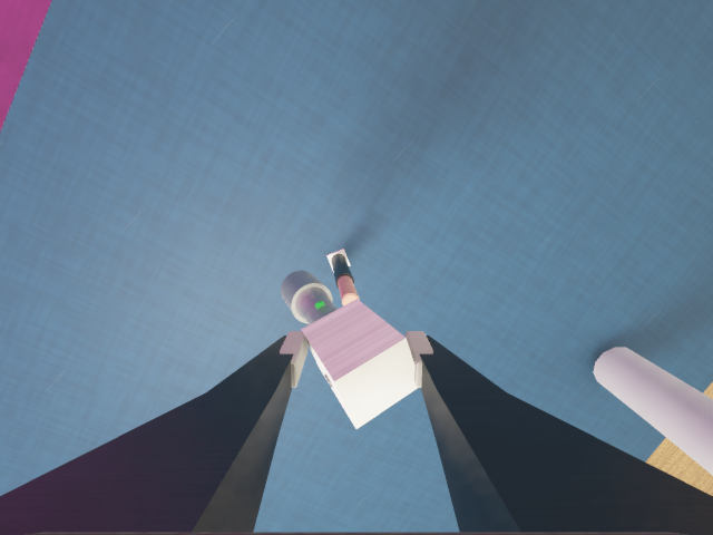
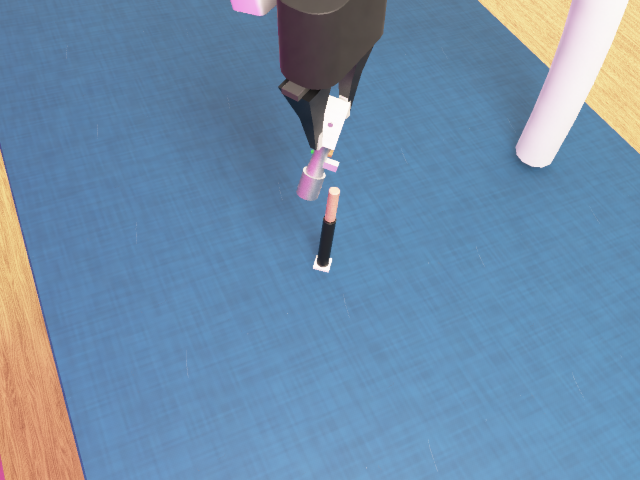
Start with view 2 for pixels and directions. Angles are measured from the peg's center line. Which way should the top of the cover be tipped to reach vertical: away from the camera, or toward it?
toward
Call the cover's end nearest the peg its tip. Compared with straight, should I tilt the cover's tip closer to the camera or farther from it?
Farther from the camera.
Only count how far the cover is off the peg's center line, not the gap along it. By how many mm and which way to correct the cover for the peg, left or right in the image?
25 mm right
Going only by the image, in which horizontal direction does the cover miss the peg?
Leftward
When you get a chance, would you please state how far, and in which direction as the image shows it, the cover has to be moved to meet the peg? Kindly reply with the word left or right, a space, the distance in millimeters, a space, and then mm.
right 25 mm
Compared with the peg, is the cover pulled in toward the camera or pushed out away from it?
Pulled in
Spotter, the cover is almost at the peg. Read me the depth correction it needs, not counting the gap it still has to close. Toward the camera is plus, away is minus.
-20 mm
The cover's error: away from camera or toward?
Toward the camera.
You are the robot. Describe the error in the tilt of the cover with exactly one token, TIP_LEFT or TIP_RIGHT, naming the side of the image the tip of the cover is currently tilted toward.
TIP_LEFT
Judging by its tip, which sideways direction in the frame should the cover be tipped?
Right
